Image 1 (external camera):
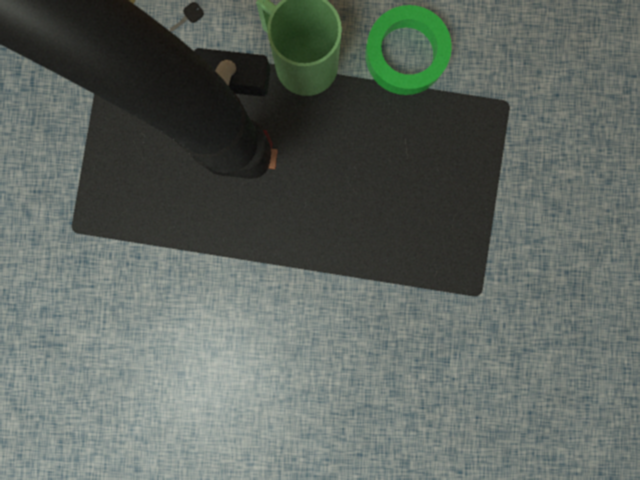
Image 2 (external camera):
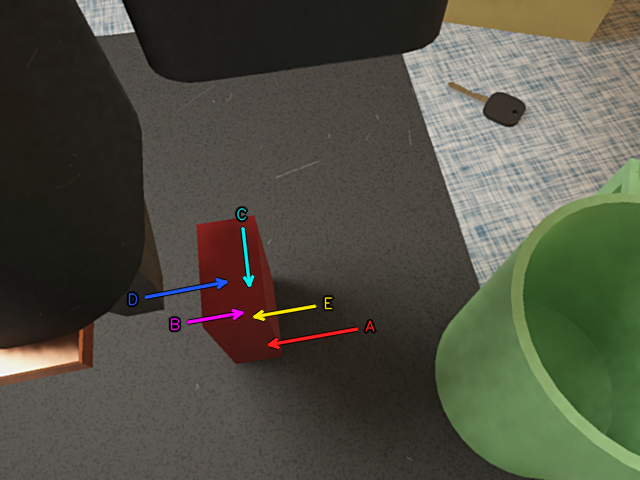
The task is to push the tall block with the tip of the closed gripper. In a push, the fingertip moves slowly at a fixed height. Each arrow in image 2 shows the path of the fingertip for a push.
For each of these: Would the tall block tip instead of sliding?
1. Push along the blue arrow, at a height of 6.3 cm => Yes
